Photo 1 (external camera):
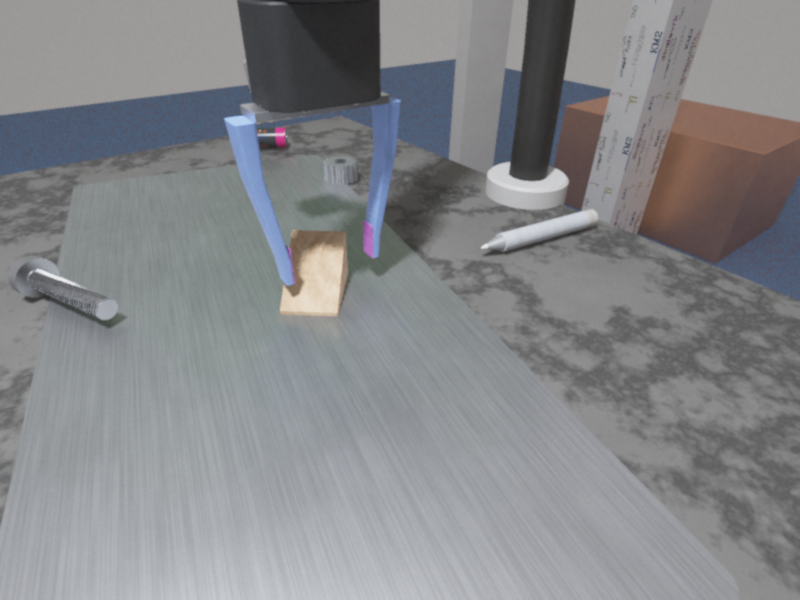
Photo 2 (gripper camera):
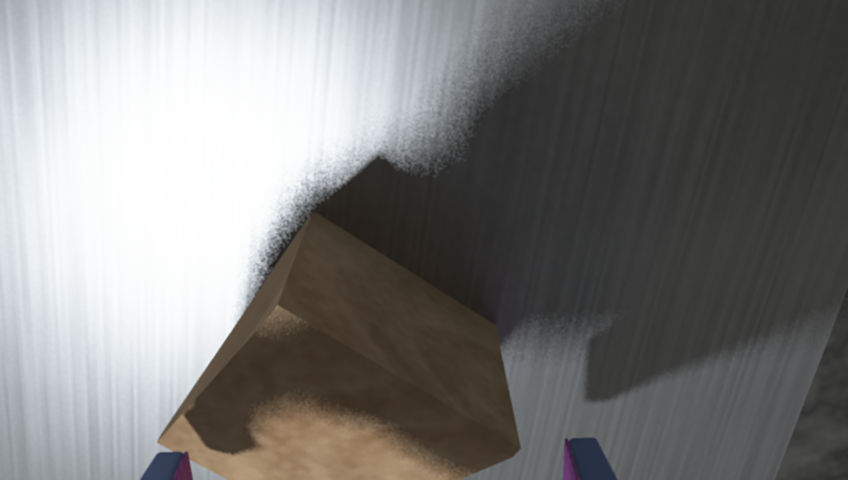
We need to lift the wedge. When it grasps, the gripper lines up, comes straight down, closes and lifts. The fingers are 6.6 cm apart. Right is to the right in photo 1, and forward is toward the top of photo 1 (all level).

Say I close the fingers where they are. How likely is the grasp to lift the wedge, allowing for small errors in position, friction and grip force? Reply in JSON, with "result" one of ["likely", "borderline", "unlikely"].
{"result": "unlikely"}
